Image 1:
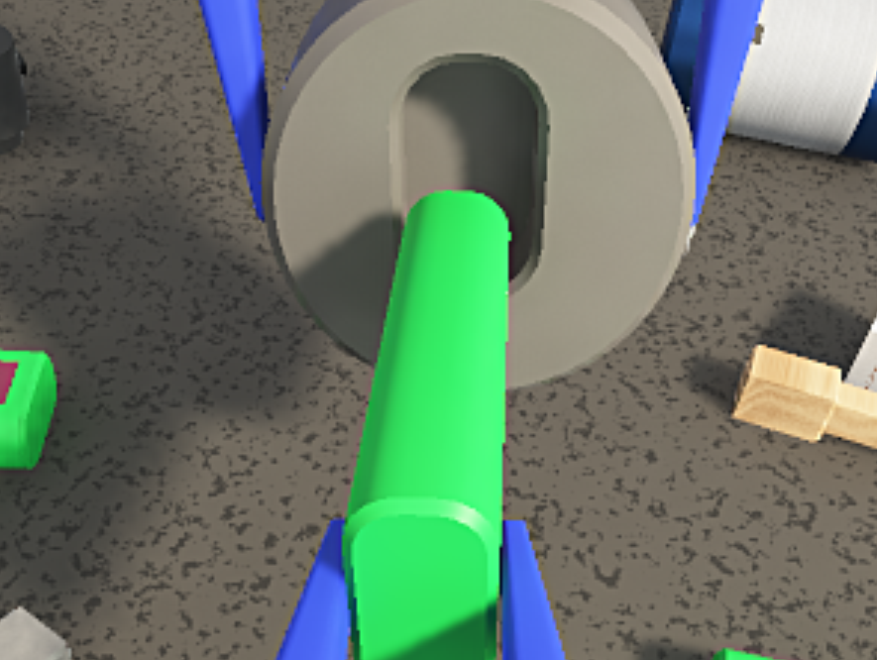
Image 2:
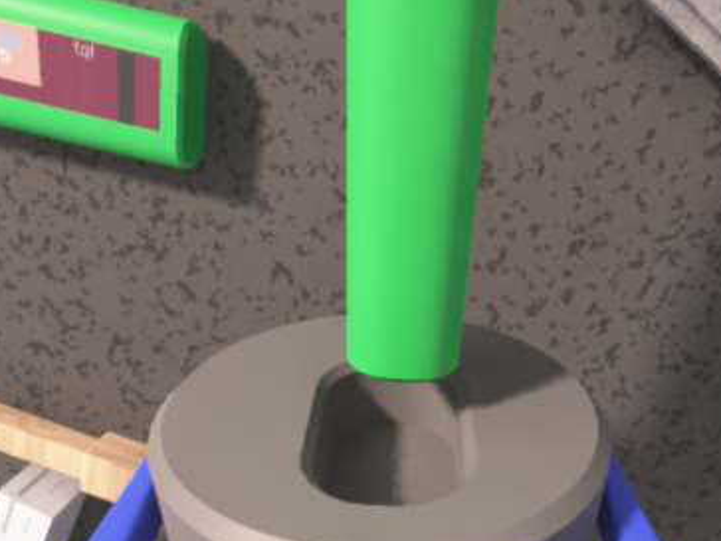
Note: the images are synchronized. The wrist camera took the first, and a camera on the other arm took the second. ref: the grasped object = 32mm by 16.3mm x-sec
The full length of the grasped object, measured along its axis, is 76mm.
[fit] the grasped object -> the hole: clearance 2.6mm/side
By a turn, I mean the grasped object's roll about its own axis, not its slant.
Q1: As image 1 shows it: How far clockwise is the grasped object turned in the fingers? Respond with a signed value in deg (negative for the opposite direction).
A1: 0
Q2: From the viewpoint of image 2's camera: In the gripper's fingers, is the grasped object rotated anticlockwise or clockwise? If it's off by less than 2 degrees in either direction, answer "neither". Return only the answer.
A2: neither
